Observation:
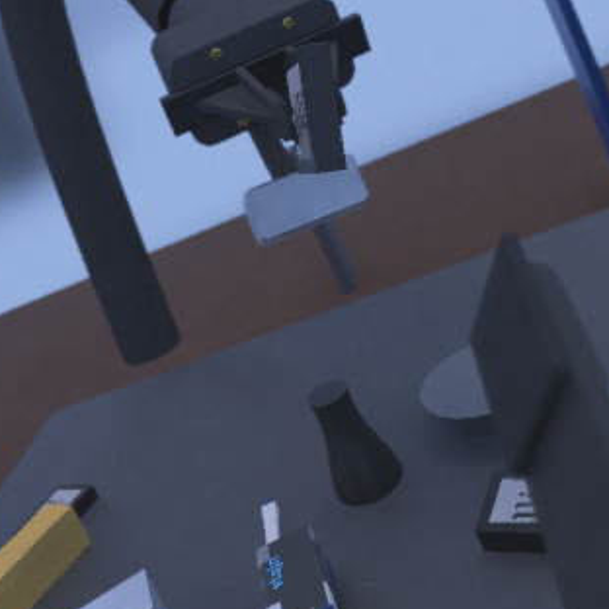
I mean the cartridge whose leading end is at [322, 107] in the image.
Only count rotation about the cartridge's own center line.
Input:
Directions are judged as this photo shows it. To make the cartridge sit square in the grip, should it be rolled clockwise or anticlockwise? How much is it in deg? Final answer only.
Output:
Anticlockwise, 17°

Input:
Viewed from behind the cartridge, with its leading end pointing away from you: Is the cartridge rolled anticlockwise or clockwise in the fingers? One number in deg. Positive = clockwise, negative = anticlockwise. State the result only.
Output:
-17

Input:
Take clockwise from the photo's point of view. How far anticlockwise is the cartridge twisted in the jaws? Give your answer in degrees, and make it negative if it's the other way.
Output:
-17

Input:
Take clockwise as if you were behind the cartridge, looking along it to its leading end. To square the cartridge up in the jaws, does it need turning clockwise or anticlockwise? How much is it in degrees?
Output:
Clockwise, 17°
